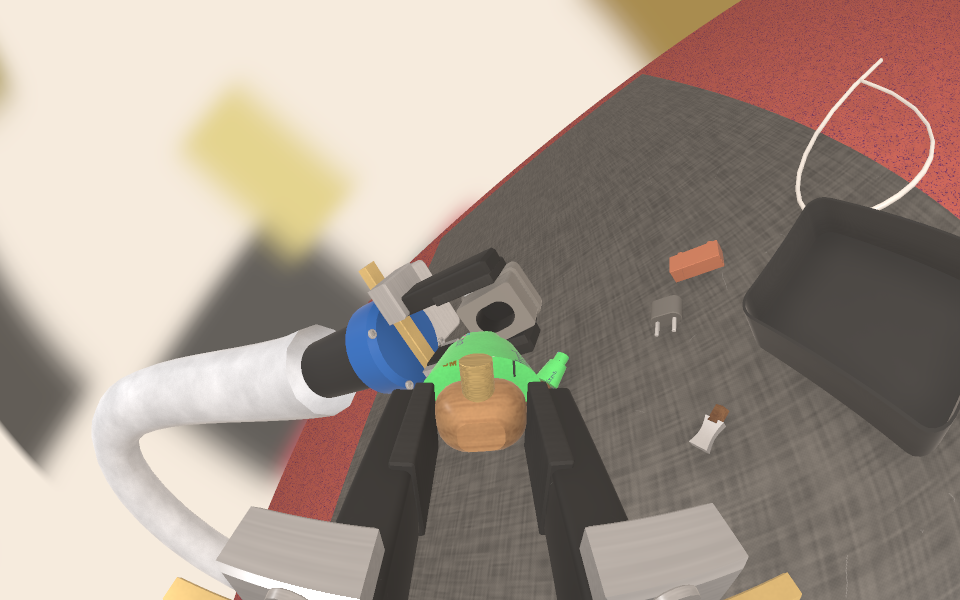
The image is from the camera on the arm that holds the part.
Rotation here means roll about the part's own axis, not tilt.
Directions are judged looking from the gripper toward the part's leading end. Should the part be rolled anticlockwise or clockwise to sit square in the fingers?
clockwise
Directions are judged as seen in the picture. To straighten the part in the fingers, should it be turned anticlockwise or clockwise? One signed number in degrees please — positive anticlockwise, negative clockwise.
-4
